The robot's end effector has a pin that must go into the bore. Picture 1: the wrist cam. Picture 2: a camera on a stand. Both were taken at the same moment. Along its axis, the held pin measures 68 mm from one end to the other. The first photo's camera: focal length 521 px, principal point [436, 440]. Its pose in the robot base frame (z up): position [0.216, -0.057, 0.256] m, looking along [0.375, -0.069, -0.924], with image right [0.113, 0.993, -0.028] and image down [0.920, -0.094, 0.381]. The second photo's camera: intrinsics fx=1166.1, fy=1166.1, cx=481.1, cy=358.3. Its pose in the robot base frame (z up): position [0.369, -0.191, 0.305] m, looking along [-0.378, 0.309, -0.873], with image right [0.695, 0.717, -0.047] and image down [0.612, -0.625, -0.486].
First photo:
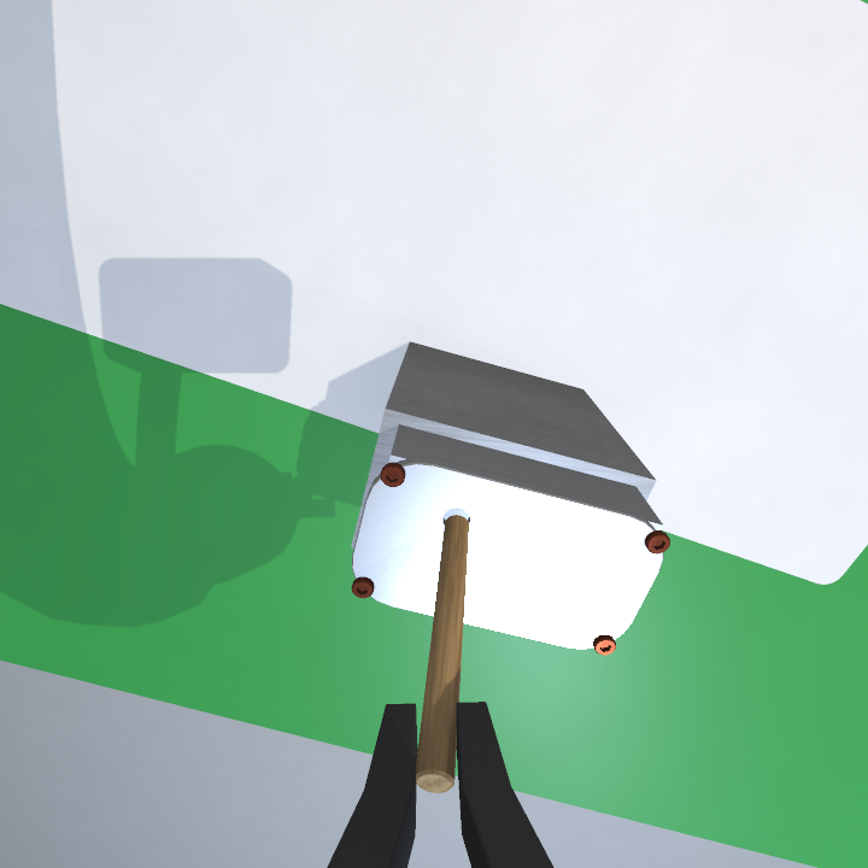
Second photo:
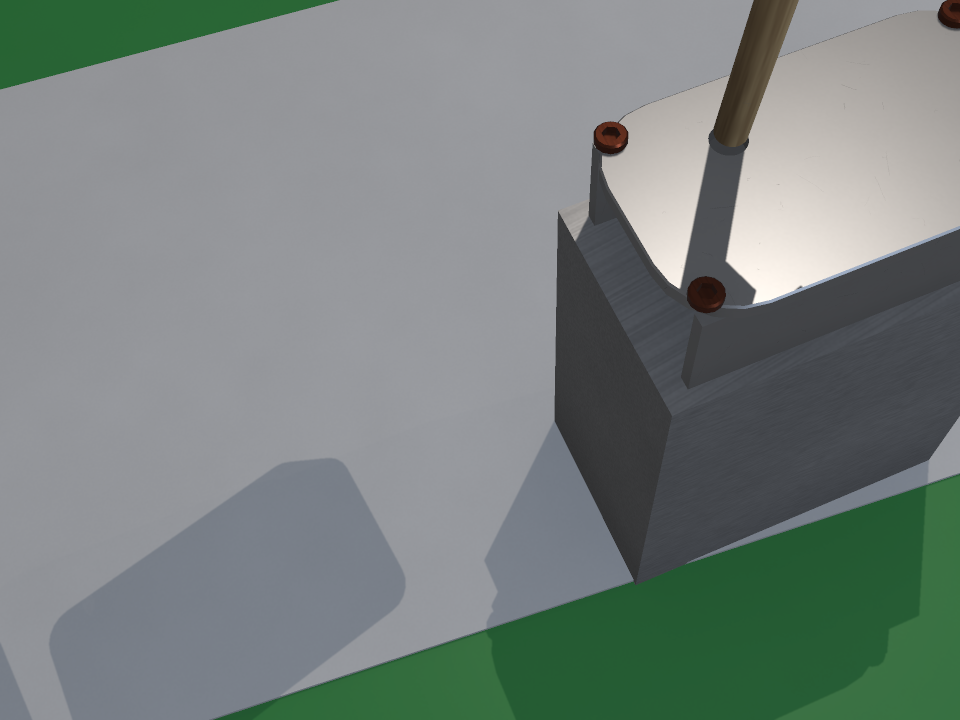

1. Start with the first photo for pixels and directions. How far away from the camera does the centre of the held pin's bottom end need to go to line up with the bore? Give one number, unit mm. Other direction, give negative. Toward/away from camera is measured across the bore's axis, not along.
0.0

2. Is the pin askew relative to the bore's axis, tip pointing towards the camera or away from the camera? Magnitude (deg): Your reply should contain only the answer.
towards, 7.5 degrees

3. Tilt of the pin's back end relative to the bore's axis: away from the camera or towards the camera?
away

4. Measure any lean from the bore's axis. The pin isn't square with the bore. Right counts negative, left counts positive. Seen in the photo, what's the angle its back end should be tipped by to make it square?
-3.8°

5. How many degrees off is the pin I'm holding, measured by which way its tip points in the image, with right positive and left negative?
3.8°
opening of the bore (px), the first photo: [456, 519]
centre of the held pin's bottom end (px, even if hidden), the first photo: [457, 523]
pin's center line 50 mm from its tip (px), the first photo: [442, 687]
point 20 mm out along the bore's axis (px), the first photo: [457, 562]
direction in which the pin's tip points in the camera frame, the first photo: [0.09, -0.50, 0.86]
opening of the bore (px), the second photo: [728, 139]
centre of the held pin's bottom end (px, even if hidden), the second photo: [730, 133]
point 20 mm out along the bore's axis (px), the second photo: [744, 65]
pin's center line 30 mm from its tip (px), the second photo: [764, 35]
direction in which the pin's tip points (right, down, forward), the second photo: [0.02, 0.36, 0.93]
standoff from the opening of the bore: 1.9 mm
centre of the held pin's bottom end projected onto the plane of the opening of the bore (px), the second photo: [729, 139]
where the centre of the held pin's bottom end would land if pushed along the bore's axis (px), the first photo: [456, 519]

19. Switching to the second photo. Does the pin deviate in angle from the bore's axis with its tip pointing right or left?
left
